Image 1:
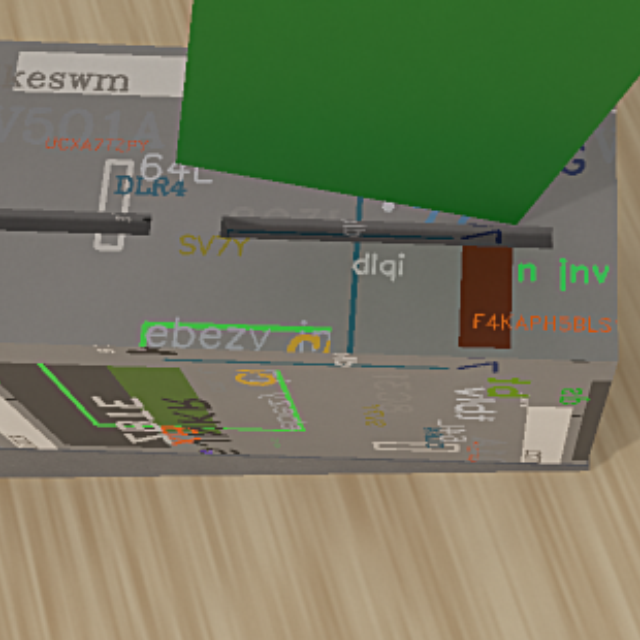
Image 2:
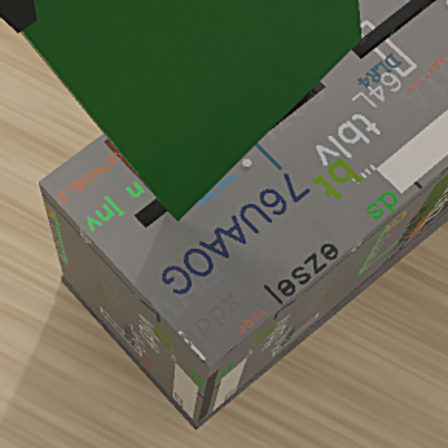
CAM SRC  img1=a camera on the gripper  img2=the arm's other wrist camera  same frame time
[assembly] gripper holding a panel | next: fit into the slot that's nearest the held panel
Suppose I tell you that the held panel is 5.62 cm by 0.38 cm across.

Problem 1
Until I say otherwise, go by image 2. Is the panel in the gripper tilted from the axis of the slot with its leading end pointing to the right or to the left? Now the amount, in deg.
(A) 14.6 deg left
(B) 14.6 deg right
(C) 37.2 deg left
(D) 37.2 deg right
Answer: B

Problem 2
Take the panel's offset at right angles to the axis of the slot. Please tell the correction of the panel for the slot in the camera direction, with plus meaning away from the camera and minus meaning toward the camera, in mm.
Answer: -2 mm

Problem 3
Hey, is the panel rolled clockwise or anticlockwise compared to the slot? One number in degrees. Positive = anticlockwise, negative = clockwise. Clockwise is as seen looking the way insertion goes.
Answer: 0.0

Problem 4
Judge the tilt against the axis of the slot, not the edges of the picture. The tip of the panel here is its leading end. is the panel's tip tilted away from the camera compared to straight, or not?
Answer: yes
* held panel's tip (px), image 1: [354, 185]
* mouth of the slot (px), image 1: [387, 232]
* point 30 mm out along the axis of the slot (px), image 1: [372, 127]
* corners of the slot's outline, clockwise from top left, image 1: [221, 216], [553, 227], [553, 248], [219, 237]
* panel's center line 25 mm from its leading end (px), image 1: [388, 110]
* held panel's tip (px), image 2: [263, 126]
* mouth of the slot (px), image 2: [232, 149]
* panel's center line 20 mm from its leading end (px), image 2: [247, 84]
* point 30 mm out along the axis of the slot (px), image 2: [246, 68]
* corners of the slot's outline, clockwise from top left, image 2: [133, 215], [314, 75], [326, 86], [145, 228]
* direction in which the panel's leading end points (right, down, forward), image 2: [0.25, 0.15, 0.96]
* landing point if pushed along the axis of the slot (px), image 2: [258, 147]
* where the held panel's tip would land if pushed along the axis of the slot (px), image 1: [359, 212]

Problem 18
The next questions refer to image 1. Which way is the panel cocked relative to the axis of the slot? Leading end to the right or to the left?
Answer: left

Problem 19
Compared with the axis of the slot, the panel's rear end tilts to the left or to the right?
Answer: right

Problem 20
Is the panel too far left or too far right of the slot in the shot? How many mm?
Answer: Left, 4 mm

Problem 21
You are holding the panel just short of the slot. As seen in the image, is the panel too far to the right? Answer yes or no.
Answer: No
